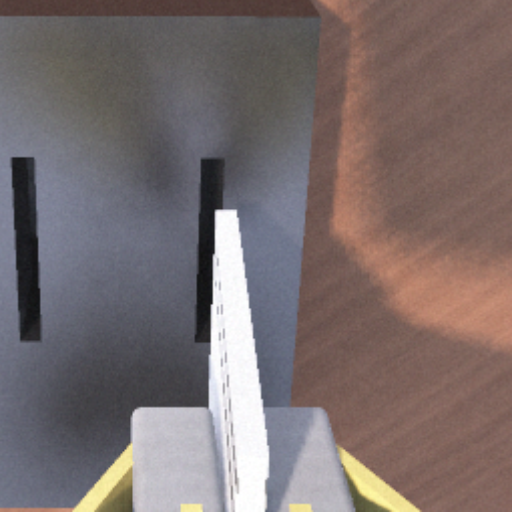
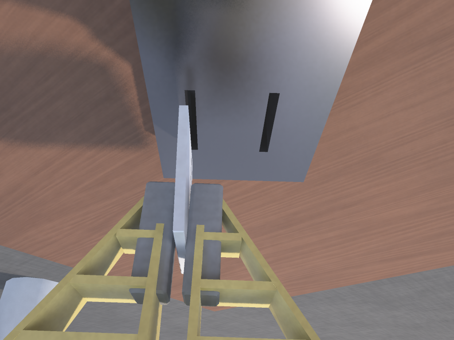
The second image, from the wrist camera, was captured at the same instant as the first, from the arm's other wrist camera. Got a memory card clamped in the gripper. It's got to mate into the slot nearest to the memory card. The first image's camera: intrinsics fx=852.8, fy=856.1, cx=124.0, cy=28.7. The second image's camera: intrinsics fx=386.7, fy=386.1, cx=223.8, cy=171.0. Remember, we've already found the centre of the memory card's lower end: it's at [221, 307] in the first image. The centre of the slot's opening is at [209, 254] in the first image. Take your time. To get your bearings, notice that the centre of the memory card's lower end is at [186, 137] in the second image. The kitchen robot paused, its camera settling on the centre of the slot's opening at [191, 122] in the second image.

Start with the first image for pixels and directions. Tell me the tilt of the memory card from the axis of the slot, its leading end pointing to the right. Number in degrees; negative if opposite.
+2
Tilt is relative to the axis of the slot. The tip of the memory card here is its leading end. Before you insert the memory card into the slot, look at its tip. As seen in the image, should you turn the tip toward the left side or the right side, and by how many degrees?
The left side, 2 degrees
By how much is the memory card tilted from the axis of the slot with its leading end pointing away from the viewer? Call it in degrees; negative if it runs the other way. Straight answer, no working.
+1
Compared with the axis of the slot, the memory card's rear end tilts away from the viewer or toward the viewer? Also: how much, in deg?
Toward, 1°
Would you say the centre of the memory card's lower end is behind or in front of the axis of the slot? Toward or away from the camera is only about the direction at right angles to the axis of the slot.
Behind
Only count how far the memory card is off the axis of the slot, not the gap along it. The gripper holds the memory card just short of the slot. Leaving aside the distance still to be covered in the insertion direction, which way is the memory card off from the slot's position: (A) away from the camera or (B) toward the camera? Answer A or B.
A
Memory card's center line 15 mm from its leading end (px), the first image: [230, 412]
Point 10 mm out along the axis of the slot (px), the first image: [217, 310]
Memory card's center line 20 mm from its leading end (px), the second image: [184, 205]
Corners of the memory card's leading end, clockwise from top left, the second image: [179, 104], [188, 104], [192, 163], [185, 163]
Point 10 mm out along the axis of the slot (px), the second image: [189, 152]
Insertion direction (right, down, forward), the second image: [0.02, -0.83, 0.55]
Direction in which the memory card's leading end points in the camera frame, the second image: [-0.03, -0.84, 0.55]
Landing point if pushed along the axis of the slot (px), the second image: [188, 117]
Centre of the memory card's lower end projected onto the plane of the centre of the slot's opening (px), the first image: [216, 270]
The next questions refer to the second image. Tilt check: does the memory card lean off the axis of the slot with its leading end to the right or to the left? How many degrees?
Left, 2°
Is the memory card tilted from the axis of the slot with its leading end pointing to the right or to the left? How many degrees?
Left, 2°
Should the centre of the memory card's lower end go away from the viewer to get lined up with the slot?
Yes
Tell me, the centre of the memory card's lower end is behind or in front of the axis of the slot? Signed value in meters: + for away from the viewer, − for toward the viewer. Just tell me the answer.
-0.0021
